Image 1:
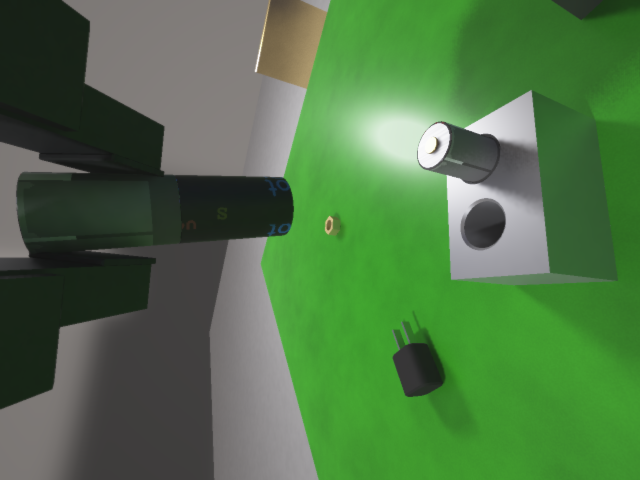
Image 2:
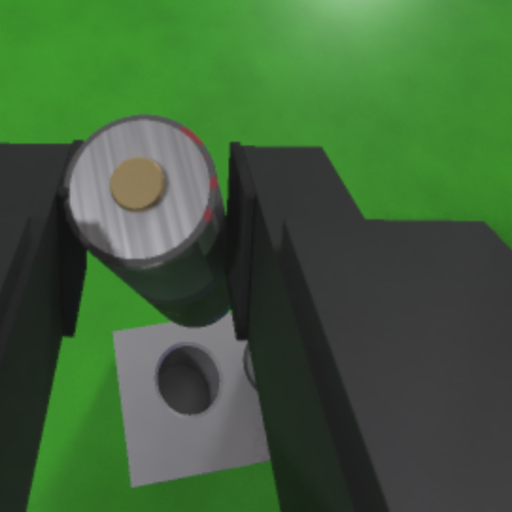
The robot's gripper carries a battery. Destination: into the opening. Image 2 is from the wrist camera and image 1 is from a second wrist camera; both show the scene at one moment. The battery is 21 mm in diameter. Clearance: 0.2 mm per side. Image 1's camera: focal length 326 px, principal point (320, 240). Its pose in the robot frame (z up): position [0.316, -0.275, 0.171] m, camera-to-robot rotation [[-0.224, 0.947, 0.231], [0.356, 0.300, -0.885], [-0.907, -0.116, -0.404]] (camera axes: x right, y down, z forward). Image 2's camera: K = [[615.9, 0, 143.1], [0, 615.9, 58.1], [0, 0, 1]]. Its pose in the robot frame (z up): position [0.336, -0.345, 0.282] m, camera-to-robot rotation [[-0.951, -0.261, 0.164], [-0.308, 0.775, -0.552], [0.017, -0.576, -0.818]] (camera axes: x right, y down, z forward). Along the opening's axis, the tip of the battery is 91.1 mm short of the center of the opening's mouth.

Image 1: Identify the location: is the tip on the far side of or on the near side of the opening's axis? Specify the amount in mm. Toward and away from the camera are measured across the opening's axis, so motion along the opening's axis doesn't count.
Far side, 7 mm

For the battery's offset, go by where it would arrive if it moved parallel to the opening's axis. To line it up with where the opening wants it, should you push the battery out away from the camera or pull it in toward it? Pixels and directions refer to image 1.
Pull in

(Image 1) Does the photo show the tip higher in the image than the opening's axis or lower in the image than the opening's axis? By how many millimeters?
Lower, 7 mm

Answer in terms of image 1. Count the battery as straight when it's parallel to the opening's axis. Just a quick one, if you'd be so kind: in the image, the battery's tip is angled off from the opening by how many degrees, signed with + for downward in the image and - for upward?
-10°

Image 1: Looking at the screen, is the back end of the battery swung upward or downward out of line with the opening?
downward

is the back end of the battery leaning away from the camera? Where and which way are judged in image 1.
no
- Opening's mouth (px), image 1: (481, 224)
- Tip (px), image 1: (282, 206)
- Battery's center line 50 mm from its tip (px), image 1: (120, 211)
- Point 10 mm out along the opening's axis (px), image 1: (465, 221)
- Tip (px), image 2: (193, 278)
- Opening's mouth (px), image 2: (188, 379)
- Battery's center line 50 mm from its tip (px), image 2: (161, 223)
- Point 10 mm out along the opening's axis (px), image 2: (191, 374)
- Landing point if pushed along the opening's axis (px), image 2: (172, 352)
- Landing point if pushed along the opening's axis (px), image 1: (465, 236)

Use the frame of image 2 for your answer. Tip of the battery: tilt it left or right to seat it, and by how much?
Left by 11°

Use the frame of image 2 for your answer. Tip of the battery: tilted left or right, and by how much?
Right by 11°
